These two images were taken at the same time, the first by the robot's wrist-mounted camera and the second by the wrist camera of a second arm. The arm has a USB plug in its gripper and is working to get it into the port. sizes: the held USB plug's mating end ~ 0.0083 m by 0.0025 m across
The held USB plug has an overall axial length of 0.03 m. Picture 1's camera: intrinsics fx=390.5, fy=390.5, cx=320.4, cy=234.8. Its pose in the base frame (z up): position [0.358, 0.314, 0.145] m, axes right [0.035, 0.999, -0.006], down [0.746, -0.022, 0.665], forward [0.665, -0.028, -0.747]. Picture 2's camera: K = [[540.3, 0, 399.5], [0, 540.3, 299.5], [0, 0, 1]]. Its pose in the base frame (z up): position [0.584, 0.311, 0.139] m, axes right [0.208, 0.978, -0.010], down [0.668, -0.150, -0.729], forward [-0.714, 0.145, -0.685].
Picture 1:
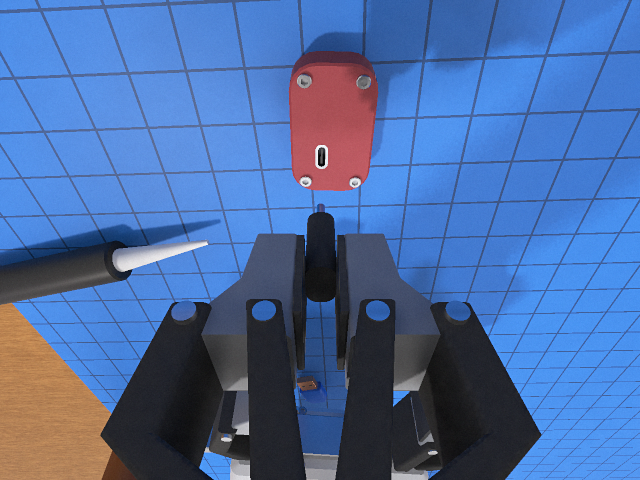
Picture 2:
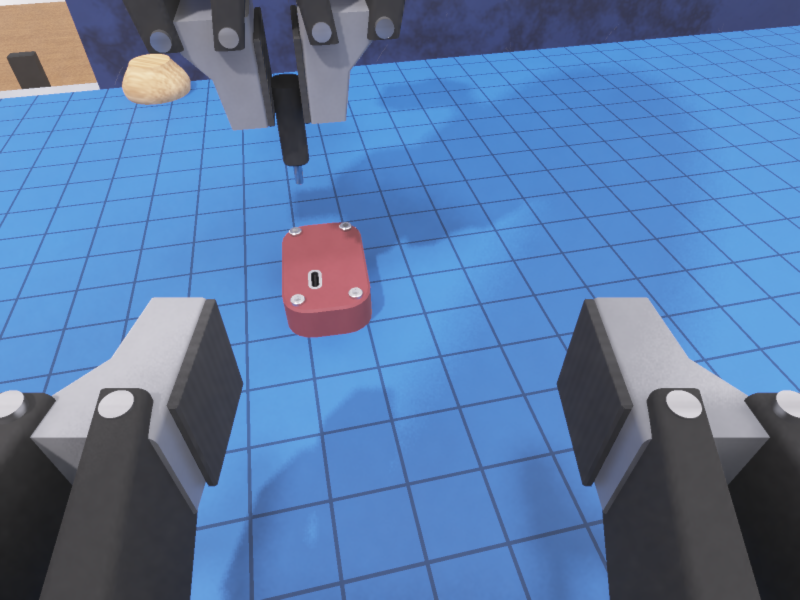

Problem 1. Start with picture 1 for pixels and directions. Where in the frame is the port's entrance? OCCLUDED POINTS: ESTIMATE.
[321, 157]

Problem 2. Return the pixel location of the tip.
[320, 214]

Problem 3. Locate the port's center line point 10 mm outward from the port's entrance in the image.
[321, 171]

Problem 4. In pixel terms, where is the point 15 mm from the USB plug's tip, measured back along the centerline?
[320, 246]

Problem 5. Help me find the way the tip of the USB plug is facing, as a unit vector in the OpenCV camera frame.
[0.00, -0.63, 0.78]

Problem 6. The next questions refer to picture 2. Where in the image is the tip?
[299, 178]

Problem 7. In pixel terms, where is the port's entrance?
[315, 279]

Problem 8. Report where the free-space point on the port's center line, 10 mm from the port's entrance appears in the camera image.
[311, 257]

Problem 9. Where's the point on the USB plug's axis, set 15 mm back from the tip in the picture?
[292, 132]

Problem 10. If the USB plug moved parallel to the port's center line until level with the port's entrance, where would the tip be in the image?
[314, 273]

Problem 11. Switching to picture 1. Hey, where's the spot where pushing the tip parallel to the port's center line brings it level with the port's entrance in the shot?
[321, 150]

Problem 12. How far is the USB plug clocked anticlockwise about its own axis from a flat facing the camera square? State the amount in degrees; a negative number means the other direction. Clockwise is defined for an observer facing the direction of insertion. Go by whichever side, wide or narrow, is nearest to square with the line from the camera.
0

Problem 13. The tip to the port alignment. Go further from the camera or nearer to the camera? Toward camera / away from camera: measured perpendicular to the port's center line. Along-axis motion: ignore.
further

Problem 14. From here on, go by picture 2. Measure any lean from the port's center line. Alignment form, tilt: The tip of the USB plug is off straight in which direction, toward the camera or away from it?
The tip is off straight by 3° toward the camera.

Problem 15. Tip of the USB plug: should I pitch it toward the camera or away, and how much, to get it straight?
Away, 3°
